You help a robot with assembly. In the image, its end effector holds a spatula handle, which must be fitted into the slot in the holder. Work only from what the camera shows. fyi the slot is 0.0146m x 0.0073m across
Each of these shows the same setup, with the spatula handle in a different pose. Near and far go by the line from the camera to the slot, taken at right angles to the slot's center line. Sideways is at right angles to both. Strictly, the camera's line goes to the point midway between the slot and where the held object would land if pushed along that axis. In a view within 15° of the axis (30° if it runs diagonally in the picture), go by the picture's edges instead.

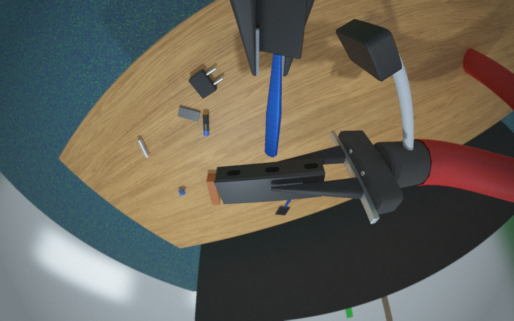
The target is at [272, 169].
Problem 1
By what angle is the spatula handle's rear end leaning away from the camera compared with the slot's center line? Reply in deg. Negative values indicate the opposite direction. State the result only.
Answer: -8.3

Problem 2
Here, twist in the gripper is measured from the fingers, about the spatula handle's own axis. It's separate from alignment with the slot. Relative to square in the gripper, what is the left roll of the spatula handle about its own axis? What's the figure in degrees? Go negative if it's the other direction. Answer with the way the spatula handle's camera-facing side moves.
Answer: 26.0

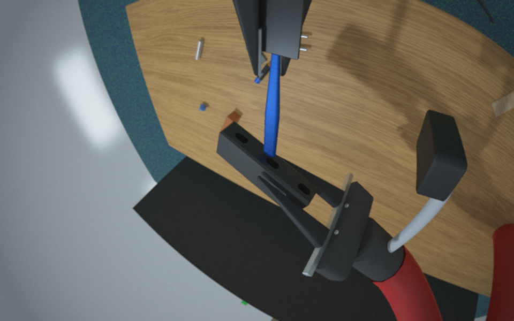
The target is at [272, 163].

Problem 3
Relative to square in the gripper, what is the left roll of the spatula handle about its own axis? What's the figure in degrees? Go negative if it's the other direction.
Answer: 32.0

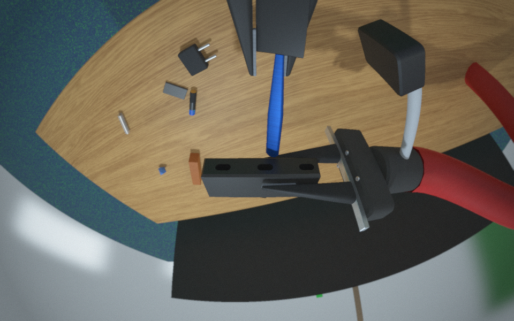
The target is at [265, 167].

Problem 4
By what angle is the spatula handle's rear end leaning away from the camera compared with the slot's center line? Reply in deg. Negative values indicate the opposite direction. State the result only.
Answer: 0.0

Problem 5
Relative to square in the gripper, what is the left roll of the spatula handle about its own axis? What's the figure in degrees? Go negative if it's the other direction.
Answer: 18.0

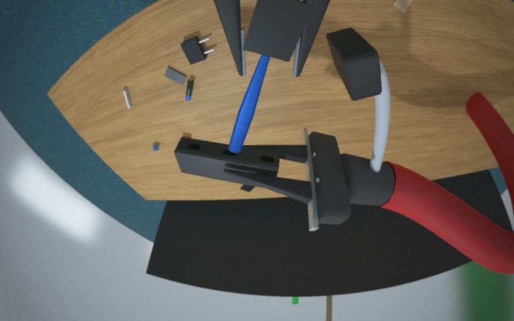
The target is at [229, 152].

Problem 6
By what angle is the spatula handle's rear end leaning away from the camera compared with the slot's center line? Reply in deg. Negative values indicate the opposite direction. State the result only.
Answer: -2.3

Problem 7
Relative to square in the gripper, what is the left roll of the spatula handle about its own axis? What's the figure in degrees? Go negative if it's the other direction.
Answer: 0.3

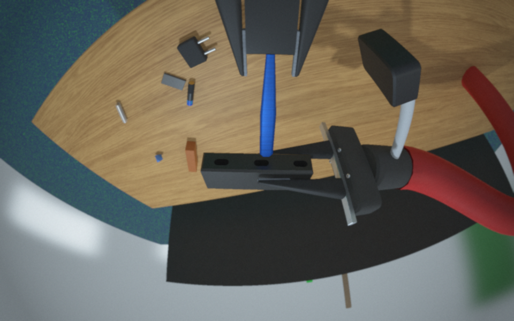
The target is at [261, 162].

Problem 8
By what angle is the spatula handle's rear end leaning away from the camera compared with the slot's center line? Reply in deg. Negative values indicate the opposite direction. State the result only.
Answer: 4.4

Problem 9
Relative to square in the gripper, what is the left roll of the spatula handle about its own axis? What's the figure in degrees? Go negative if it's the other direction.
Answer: 0.0

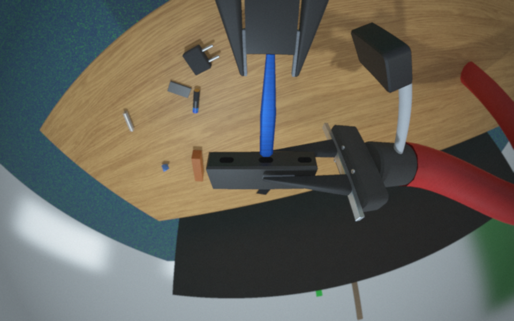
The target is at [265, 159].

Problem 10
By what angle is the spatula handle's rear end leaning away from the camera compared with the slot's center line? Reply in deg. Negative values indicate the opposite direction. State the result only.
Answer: 0.0

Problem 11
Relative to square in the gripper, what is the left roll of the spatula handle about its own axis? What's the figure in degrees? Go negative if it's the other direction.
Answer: 0.0

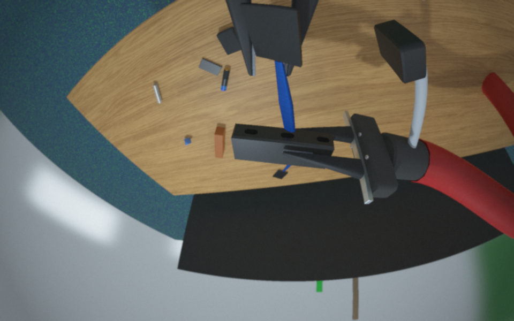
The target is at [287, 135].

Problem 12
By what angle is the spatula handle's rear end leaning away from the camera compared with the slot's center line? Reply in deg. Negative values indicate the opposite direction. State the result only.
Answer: -19.2

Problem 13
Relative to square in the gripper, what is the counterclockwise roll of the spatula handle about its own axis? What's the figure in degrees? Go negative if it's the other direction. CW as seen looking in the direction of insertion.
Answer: -28.7

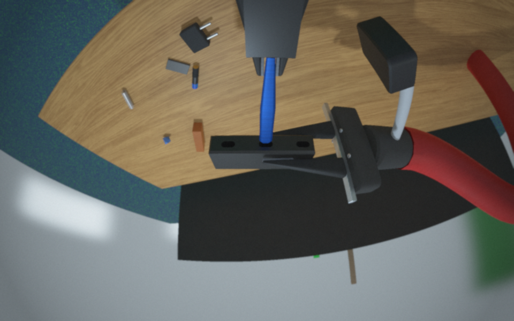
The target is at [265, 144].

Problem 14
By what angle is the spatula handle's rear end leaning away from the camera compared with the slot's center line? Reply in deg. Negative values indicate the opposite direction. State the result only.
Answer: 0.1

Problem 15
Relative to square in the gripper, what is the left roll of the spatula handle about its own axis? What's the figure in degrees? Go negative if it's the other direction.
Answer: 0.0
